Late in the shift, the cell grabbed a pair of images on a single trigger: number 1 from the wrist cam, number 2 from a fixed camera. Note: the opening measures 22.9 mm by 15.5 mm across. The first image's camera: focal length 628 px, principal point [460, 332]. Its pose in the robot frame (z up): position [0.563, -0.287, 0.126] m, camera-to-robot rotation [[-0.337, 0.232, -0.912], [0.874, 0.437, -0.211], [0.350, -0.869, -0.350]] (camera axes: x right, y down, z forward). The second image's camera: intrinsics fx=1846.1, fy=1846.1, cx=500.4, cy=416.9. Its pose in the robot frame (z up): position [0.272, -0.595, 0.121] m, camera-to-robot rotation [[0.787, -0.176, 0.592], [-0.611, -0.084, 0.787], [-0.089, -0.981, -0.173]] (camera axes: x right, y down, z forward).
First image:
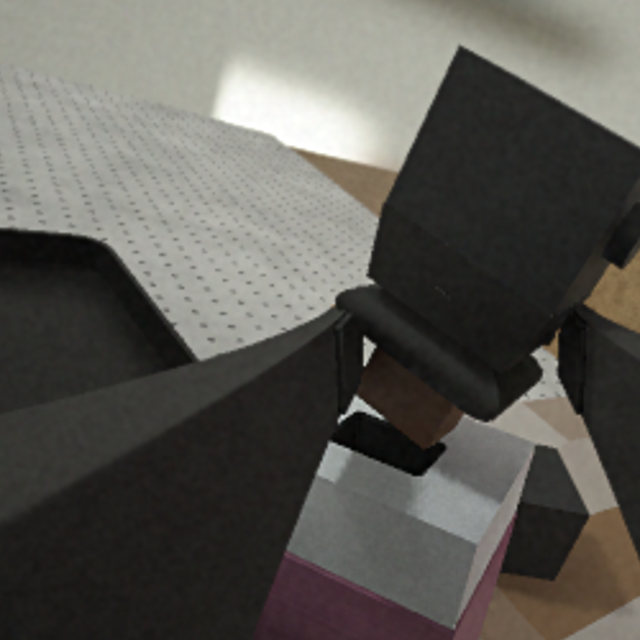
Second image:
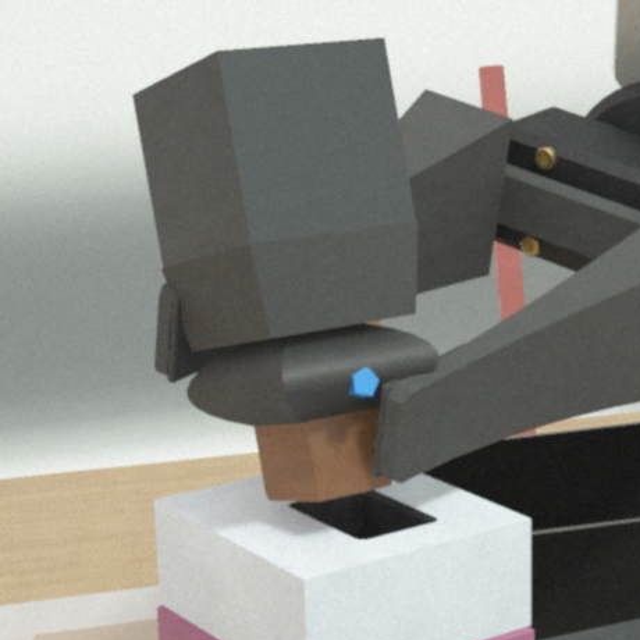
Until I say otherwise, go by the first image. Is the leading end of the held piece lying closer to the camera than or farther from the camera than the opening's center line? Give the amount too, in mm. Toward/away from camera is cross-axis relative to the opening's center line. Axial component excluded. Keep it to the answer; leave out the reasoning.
farther, 6.3 mm
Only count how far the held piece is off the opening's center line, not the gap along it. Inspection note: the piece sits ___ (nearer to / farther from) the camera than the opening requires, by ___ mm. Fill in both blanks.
Farther from, 6.3 mm
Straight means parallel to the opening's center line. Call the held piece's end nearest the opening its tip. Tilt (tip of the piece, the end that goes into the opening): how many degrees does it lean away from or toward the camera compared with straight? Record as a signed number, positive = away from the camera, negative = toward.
5.8°
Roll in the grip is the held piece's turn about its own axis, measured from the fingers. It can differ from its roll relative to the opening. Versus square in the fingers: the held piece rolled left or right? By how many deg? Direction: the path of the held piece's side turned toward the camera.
left, 27.8°
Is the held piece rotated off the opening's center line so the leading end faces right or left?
left
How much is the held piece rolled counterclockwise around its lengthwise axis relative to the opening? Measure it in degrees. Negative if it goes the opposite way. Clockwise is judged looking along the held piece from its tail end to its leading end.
-5.3
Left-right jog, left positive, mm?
2.4 mm
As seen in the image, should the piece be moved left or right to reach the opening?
Left
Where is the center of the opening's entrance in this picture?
[386, 441]
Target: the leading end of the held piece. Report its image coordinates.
[404, 411]
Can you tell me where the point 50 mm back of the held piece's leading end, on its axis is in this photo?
[508, 226]
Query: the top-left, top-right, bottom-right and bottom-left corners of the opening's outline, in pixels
[325, 436], [359, 412], [444, 445], [418, 475]
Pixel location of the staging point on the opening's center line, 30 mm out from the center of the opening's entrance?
[413, 318]
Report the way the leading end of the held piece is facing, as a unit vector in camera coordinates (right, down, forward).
[-0.46, 0.80, 0.38]
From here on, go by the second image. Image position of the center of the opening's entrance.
[362, 512]
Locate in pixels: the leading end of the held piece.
[329, 493]
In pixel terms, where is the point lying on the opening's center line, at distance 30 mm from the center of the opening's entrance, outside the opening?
[358, 349]
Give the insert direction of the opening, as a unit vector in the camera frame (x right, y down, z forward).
[0.00, 0.96, 0.28]
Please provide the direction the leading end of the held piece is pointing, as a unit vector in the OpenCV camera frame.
[0.17, 0.98, 0.06]
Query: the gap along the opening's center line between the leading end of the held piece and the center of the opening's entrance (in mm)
5.0 mm
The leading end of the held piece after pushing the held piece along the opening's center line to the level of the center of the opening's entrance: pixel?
[330, 520]
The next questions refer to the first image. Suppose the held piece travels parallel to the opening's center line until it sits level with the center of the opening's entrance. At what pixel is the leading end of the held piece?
[399, 430]
